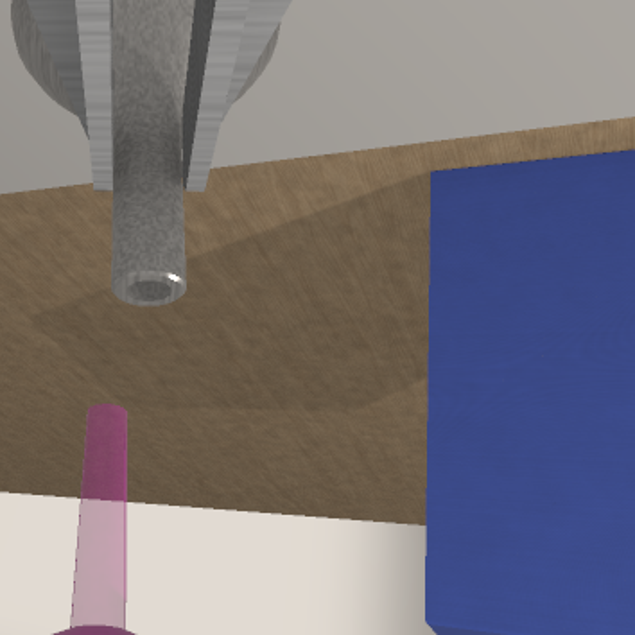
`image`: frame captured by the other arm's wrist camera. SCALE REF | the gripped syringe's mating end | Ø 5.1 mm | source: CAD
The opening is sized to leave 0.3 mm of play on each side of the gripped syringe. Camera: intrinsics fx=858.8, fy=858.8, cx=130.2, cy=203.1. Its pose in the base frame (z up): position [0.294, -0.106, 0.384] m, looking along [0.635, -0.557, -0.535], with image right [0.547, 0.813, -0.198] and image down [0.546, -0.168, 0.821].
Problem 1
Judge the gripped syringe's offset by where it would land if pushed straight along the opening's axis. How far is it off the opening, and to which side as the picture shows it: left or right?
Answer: 4.8 mm to the left

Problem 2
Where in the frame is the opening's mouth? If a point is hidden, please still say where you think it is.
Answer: [148, 291]

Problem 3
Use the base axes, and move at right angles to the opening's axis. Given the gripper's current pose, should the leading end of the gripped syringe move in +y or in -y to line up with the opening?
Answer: -y

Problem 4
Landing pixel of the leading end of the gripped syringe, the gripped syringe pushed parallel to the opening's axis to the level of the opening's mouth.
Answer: [109, 256]

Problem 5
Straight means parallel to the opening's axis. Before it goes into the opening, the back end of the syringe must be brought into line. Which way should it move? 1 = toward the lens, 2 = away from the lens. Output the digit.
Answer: 2

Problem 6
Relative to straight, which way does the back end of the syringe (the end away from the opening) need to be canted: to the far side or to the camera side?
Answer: Far side

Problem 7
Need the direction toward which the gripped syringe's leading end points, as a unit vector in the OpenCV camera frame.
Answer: [0.02, -0.81, 0.58]

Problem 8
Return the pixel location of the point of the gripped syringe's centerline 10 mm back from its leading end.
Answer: [103, 507]

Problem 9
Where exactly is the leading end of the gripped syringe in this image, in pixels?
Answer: [107, 411]

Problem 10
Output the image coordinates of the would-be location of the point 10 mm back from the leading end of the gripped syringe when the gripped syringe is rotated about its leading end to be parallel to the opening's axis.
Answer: [105, 508]

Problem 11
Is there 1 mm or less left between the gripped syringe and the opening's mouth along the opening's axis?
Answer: No

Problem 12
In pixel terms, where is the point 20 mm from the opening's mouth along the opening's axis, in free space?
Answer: [150, 448]

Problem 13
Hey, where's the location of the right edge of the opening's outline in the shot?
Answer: [171, 291]

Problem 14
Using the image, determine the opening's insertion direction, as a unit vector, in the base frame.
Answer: [-0.12, -0.16, -0.98]

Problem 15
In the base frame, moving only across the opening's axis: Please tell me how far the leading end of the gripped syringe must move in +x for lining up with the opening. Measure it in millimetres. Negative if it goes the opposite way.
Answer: 10.1

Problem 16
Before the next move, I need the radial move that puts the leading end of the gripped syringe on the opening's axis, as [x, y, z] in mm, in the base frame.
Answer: [10.1, -1.1, -1.0]

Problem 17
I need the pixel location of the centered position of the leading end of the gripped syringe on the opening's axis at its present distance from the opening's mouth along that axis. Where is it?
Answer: [150, 437]

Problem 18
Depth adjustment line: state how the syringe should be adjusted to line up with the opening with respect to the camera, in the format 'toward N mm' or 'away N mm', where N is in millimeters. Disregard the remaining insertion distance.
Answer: away 9.0 mm

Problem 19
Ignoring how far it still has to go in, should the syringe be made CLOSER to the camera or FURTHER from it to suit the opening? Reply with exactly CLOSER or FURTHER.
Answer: FURTHER

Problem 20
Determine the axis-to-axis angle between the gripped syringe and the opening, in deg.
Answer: 3.3°
